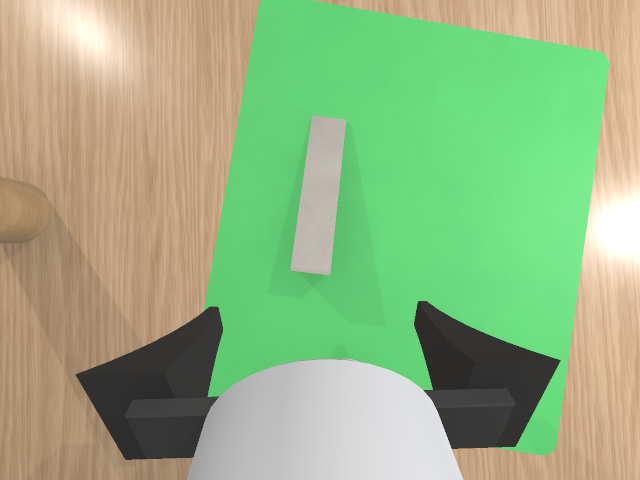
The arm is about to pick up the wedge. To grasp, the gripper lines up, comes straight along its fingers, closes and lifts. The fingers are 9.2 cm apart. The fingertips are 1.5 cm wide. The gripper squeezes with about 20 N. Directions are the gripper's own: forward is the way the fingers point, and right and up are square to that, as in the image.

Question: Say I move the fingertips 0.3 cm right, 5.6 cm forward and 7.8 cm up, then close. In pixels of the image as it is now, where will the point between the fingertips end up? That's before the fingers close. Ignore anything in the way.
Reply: (319, 122)

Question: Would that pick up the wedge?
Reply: No

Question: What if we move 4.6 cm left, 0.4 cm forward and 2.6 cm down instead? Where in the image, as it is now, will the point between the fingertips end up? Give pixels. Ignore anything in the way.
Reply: (231, 351)

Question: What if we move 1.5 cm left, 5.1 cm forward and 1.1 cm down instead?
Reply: (293, 273)

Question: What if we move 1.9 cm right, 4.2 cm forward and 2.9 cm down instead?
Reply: (347, 303)

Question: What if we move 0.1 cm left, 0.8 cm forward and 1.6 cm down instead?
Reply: (316, 327)
